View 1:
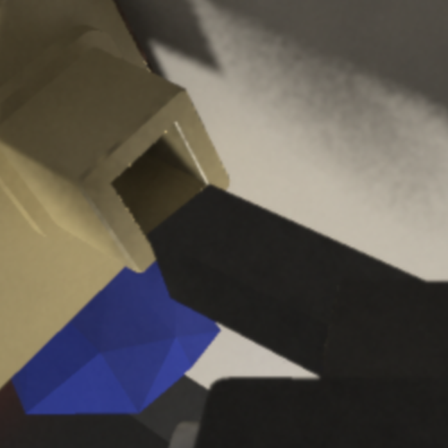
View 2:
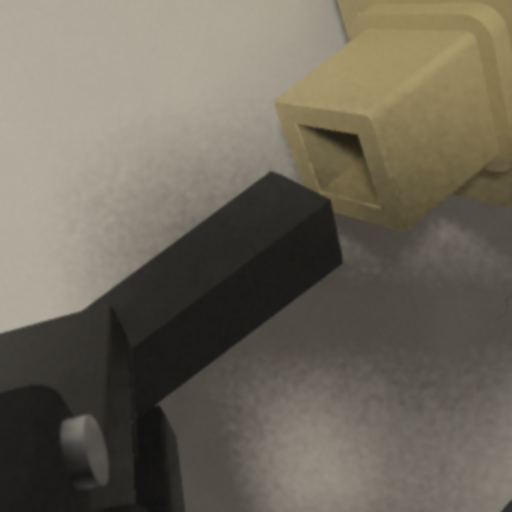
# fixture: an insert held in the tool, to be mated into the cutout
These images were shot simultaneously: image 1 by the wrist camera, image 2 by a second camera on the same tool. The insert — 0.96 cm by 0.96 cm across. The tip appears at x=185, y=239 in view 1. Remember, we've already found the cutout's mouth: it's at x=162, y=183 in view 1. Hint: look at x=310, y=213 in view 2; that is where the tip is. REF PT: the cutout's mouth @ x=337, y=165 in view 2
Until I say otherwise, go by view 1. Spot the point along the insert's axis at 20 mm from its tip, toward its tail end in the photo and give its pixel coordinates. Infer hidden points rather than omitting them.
x=326, y=308
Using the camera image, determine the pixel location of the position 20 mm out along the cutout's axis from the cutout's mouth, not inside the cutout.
x=288, y=250
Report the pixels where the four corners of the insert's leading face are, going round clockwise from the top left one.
x=148, y=233, x=203, y=189, x=220, y=244, x=168, y=288
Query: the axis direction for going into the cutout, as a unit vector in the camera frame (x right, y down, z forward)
[-0.80, -0.42, 0.43]
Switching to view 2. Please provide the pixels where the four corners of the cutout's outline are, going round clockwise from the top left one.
x=296, y=124, x=357, y=135, x=379, y=207, x=319, y=191
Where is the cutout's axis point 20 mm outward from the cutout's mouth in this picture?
x=212, y=264
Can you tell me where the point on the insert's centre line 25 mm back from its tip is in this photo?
x=139, y=342
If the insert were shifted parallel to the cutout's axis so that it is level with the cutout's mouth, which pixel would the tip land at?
x=364, y=170
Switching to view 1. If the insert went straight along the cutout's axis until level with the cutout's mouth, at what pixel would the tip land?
x=135, y=211
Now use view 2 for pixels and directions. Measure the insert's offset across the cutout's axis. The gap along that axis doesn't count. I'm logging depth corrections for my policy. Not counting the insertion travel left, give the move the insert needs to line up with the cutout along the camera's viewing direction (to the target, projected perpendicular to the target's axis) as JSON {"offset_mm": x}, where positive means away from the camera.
{"offset_mm": 3.8}
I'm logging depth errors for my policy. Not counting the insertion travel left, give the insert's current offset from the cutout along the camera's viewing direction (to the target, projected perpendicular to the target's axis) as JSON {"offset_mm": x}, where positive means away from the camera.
{"offset_mm": -3.8}
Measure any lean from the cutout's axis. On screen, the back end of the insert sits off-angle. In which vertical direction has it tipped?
Up
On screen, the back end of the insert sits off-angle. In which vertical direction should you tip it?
Down
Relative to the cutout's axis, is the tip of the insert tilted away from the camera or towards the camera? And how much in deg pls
towards, 2.1°
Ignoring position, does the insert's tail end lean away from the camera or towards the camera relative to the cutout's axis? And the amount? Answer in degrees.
away, 2.1°
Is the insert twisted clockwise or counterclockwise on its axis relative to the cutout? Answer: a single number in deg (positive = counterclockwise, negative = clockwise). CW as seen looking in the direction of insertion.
-9.9
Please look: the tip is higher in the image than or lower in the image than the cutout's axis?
lower
